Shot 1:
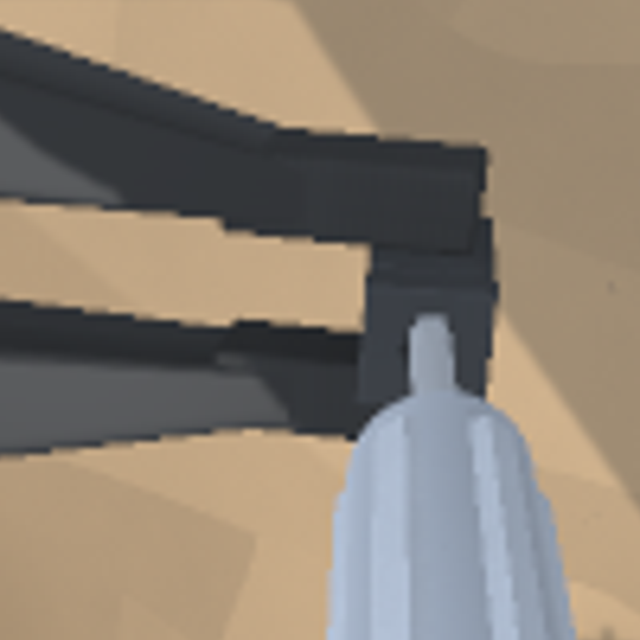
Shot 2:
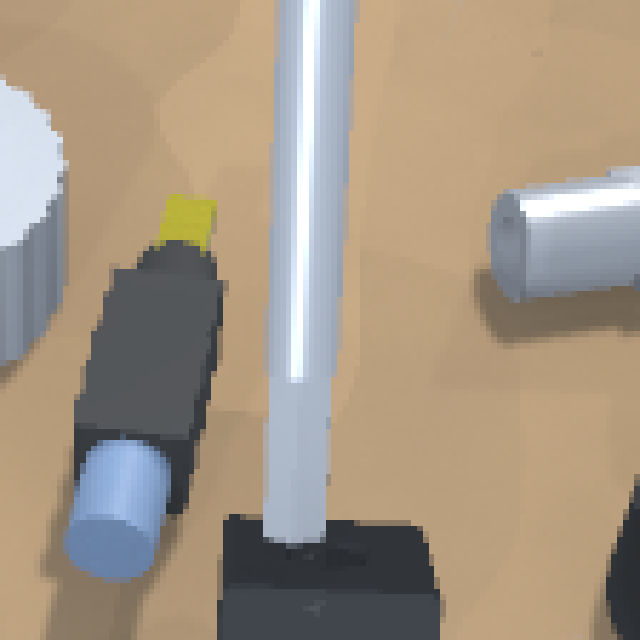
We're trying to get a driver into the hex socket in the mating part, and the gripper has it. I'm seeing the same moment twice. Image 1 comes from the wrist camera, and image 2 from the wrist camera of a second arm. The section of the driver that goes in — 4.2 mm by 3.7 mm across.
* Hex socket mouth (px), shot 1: [426, 351]
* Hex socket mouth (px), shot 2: [328, 553]
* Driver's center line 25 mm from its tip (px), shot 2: [312, 101]
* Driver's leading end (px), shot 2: [293, 535]
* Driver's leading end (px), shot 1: [430, 333]
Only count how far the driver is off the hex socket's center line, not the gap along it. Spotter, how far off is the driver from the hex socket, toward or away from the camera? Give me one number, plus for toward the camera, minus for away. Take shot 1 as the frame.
+2.1 mm
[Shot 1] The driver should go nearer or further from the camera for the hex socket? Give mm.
Further, 2.1 mm.
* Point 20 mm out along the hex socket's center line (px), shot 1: [426, 419]
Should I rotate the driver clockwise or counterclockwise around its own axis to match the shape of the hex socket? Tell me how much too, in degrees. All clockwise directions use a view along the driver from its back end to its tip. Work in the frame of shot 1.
Hard to tell from this view: somewhere between 8 degrees clockwise and 29 degrees counterclockwise. A closer look or another angle would help.
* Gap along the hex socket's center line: 0.9 mm
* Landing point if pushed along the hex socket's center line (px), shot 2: [292, 550]
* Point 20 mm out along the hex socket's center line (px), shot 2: [360, 215]
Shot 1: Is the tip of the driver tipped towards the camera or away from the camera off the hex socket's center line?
Away
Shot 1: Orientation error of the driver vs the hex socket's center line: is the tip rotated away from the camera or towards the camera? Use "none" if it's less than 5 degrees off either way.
none
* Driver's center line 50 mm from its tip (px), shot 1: [441, 504]
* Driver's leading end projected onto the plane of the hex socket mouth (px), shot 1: [430, 330]
